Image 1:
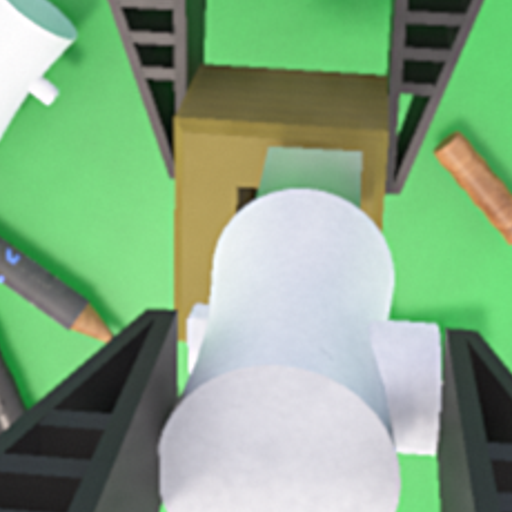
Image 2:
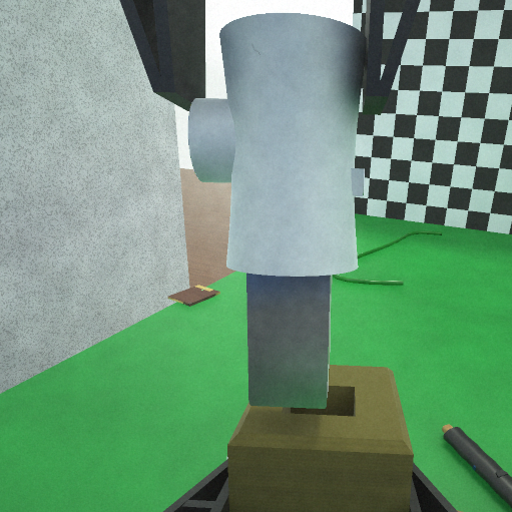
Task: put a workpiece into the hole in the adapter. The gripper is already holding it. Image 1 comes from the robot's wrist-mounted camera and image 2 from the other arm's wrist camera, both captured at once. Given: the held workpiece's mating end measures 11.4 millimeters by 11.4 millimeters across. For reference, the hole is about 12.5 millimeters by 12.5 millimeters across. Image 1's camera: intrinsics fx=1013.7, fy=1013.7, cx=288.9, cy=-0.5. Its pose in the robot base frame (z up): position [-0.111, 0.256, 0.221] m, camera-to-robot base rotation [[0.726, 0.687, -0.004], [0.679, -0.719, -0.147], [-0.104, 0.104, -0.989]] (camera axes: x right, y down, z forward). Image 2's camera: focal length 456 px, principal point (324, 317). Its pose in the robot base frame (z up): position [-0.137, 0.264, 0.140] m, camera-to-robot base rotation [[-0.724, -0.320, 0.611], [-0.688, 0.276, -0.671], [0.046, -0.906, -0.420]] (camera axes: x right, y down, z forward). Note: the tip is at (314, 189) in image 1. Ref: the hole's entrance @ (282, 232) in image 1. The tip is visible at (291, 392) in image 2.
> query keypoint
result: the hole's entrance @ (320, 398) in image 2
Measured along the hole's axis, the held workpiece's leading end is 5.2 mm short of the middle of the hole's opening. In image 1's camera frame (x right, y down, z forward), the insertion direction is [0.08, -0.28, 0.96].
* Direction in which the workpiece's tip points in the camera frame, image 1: [0.08, -0.28, 0.96]
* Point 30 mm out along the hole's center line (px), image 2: (324, 230)
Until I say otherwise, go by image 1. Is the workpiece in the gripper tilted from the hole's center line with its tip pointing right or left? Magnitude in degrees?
0°
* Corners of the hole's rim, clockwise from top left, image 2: (290, 383), (354, 386), (355, 416), (281, 412)
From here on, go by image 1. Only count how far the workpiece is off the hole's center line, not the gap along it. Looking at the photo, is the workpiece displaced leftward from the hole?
No
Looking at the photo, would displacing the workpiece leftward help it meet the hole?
Yes
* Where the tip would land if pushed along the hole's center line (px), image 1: (316, 171)
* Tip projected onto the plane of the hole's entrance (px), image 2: (291, 421)
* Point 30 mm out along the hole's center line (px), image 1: (257, 375)
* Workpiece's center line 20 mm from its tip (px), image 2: (292, 266)
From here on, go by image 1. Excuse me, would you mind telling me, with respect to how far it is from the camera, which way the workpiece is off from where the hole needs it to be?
Too near the camera
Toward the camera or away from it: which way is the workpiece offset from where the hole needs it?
Toward
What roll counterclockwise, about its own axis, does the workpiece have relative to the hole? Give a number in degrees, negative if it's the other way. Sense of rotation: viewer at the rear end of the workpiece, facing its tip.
1
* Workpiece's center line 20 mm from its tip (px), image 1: (303, 275)
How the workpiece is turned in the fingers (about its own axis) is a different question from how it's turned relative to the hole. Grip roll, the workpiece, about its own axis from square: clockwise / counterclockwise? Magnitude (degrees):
0°
